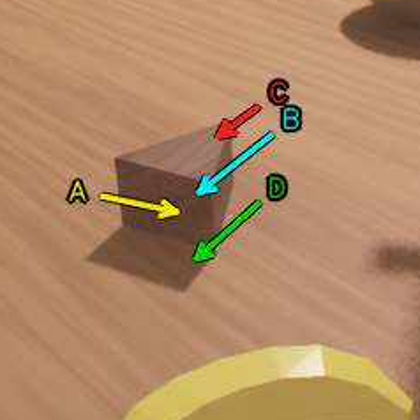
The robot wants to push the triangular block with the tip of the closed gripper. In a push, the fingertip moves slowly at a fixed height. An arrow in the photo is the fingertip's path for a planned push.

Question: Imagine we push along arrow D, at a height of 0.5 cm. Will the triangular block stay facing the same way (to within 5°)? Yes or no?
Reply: No
